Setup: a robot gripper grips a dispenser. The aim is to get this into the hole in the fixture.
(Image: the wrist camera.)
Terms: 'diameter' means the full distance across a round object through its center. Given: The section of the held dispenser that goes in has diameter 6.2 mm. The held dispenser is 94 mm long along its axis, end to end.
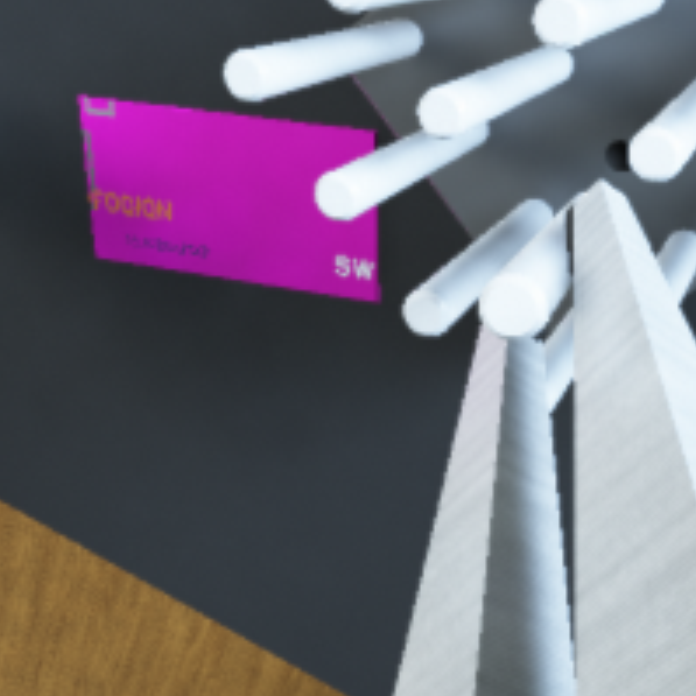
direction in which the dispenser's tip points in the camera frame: [0.15, -0.22, 0.96]
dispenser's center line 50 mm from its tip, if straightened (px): (541, 263)
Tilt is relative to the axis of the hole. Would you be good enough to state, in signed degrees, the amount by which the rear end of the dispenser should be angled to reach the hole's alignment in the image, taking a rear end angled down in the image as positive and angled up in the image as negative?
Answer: +6°
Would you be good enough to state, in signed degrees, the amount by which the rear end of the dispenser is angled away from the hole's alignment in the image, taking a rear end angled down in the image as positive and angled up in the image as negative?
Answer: -6°
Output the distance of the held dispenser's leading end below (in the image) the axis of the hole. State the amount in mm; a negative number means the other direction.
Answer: 4.1
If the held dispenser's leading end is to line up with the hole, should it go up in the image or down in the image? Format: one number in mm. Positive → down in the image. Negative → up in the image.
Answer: -4.1
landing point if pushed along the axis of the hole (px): (625, 174)
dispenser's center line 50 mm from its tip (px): (571, 237)
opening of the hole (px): (621, 156)
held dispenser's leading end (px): (611, 189)
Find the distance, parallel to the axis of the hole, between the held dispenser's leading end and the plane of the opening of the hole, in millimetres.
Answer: Unclear at this size: about 8 to 31 mm. A closer look would settle it.
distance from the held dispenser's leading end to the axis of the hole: 4.3 mm
